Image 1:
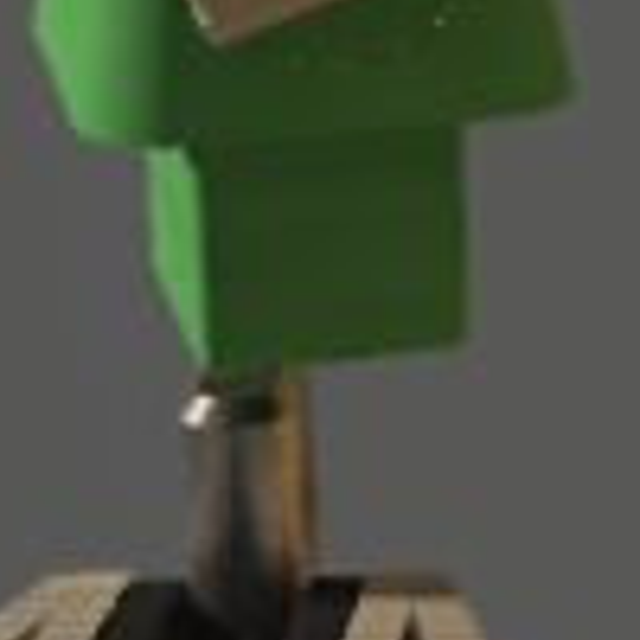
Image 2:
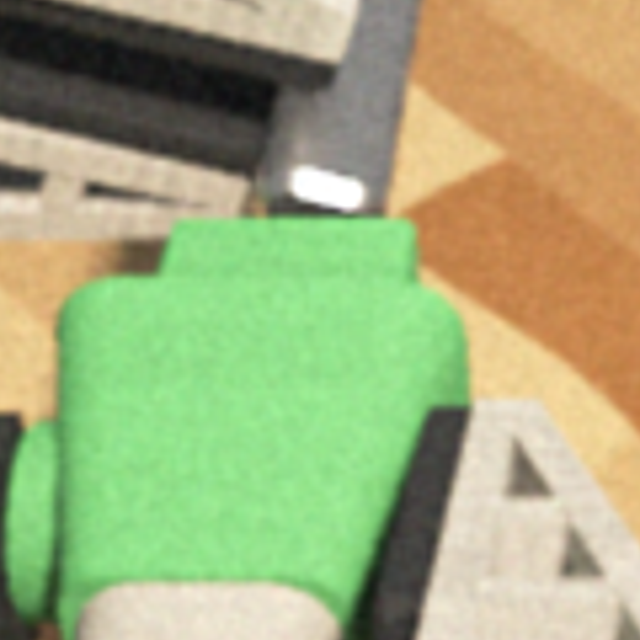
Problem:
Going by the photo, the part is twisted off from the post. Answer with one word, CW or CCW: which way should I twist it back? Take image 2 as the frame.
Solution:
CW

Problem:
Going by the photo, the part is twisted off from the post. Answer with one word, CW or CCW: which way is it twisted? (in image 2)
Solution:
CCW

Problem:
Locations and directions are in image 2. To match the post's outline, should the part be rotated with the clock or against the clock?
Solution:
with

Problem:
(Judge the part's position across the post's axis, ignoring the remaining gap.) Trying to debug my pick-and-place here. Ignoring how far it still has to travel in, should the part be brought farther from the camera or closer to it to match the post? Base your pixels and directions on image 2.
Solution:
Closer

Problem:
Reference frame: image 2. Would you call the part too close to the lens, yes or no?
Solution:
No

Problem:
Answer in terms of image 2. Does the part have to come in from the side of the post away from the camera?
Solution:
Yes
